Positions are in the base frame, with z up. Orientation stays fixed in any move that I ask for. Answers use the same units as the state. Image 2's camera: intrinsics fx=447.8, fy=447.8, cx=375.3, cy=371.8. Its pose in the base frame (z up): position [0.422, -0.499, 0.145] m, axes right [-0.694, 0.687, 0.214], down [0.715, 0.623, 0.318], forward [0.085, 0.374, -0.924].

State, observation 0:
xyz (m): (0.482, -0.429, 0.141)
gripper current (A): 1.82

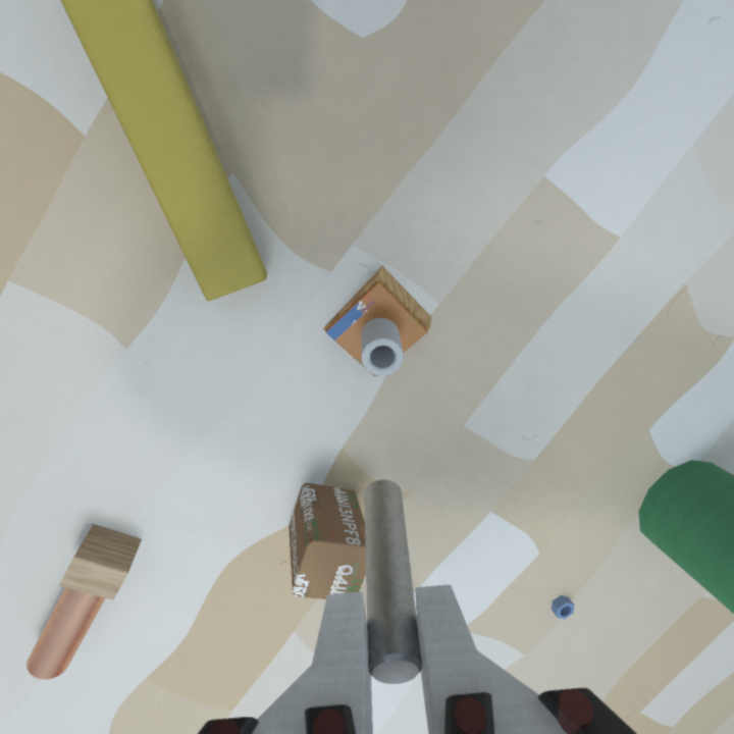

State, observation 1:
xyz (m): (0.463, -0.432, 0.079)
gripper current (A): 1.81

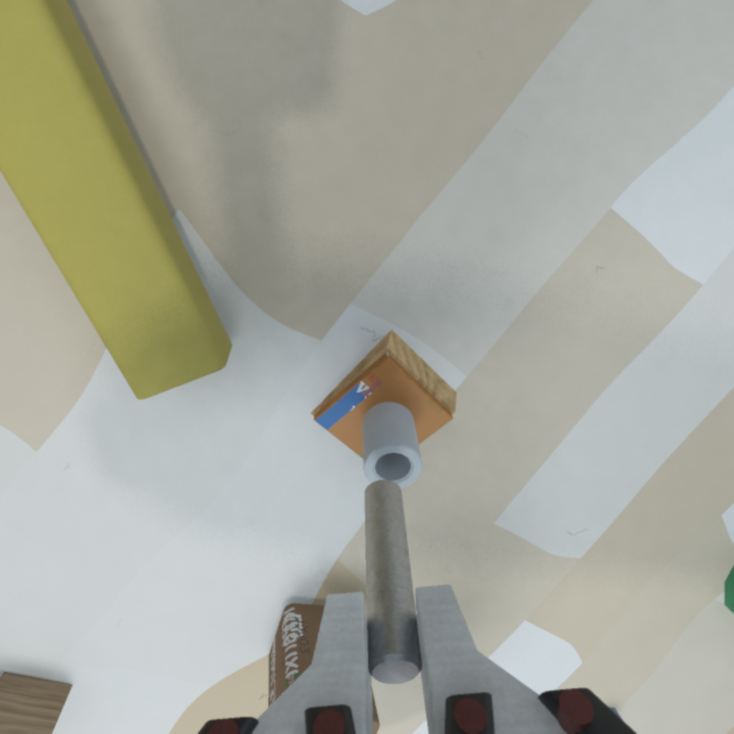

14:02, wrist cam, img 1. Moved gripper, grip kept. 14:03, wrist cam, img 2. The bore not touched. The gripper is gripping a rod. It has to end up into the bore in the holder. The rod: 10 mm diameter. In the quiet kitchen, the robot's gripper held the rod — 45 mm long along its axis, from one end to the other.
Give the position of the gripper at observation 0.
(0.482, -0.429, 0.141)

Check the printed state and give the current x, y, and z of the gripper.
(0.463, -0.432, 0.079)

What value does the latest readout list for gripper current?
1.81 A
